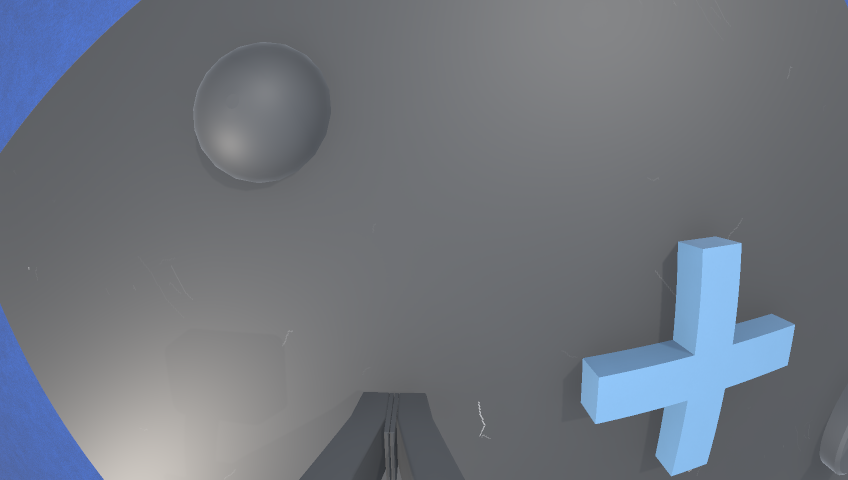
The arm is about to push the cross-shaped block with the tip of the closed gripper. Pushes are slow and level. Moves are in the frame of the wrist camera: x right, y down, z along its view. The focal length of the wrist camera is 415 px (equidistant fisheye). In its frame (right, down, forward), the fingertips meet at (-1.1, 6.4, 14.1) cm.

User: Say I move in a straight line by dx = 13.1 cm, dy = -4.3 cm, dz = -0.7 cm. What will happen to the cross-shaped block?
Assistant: It slides, and turns clockwise by about 40° (seen from above).

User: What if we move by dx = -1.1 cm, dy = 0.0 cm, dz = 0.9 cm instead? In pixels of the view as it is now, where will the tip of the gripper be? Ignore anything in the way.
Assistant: (369, 406)
